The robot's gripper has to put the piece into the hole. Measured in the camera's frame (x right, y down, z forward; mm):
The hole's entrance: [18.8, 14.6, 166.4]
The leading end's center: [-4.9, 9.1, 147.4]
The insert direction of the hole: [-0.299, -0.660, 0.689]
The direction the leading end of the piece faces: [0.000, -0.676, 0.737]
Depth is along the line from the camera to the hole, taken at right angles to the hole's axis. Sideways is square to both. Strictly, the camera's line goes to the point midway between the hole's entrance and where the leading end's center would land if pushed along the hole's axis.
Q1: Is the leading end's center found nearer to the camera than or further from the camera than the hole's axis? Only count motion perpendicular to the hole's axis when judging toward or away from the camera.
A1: nearer
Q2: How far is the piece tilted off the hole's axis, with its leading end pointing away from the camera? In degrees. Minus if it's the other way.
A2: 7
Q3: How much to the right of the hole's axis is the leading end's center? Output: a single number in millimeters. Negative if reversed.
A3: -19.0
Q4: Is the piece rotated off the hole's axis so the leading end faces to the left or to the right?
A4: right
